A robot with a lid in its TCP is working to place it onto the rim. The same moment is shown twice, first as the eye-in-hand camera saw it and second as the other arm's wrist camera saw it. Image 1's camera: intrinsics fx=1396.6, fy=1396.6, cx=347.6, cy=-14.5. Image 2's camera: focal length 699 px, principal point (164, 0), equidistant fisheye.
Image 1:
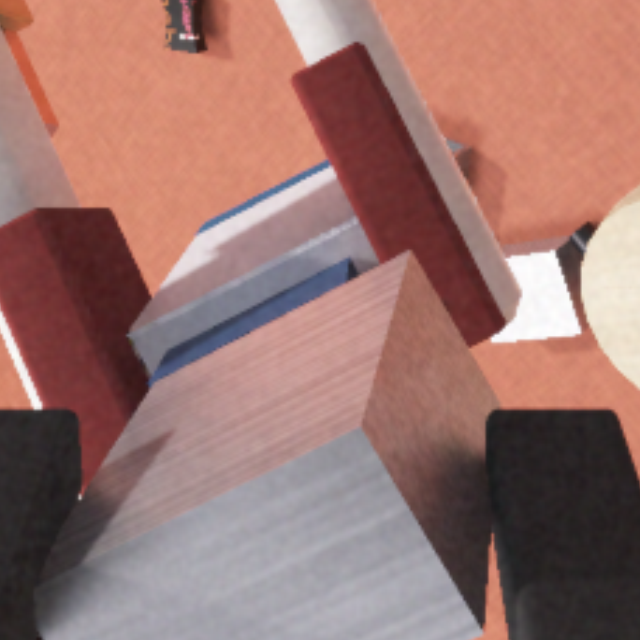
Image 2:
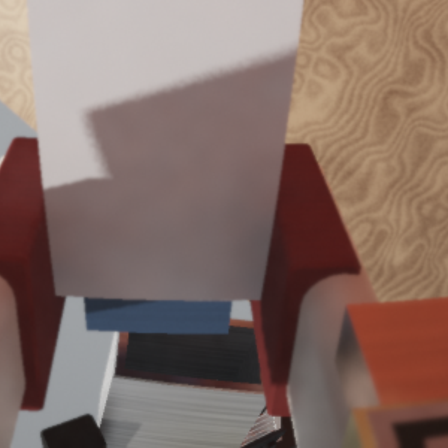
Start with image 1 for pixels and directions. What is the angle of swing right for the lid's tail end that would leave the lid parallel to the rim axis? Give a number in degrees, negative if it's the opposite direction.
+4
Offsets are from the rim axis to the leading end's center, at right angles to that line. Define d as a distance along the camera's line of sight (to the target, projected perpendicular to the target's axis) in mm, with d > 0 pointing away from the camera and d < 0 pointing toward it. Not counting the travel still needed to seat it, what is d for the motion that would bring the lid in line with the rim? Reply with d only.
4
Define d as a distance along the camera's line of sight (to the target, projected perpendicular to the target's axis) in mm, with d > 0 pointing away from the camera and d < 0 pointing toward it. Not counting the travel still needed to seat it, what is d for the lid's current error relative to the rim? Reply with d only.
-4
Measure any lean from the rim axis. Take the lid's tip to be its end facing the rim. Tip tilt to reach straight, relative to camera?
8° away from the camera.
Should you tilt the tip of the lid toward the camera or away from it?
away
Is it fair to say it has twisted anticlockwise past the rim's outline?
Yes
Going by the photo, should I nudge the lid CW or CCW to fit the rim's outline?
Nudge it 2° CW.
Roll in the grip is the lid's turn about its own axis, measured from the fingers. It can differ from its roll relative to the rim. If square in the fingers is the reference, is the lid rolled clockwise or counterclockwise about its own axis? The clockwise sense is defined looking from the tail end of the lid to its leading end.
counterclockwise
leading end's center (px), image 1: (325, 390)
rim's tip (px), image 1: (271, 382)
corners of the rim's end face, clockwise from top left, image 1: (147, 383), (345, 282), (397, 380), (198, 481)
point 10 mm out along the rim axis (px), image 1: (261, 416)
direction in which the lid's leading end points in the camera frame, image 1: [0.14, -0.15, 0.98]
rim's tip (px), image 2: (157, 307)
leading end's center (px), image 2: (194, 348)
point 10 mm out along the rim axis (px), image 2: (157, 344)
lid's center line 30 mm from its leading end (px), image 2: (164, 424)
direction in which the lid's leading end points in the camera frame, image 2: [0.17, -0.86, -0.48]
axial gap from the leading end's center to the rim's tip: 11 mm
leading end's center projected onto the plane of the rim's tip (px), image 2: (198, 307)
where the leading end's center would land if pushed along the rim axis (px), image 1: (331, 353)
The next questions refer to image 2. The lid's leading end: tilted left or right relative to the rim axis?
right
